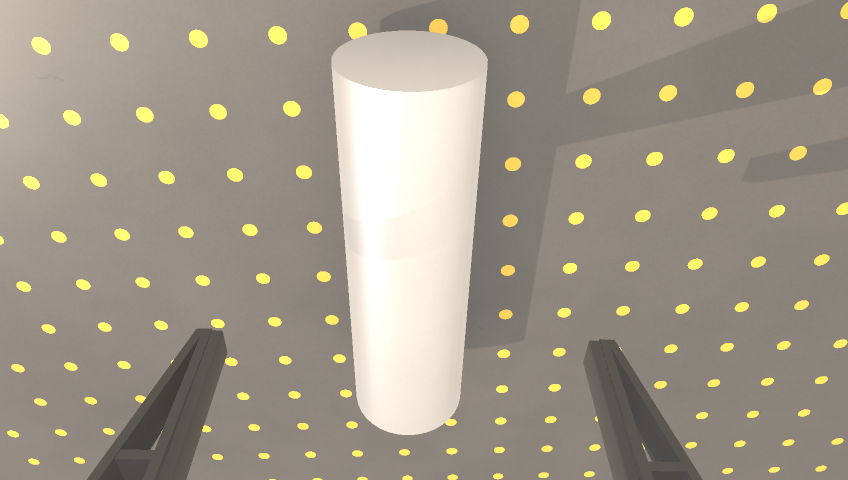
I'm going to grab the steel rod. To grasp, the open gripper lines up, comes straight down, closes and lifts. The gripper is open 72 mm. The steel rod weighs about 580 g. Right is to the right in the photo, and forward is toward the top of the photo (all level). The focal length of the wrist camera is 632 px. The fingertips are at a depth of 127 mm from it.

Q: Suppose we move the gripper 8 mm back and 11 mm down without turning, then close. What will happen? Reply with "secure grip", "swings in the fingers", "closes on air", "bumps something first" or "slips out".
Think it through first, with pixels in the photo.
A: Open fingertips: (244, 327) and (569, 335)
Their height above the table: 37 mm
Way in: clear.
Between the pads: nothing. They close 6 mm short of it.
Answer: closes on air

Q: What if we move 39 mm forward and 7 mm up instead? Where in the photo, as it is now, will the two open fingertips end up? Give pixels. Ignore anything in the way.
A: (164, 195) and (634, 210)

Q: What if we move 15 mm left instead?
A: (152, 340) and (512, 350)
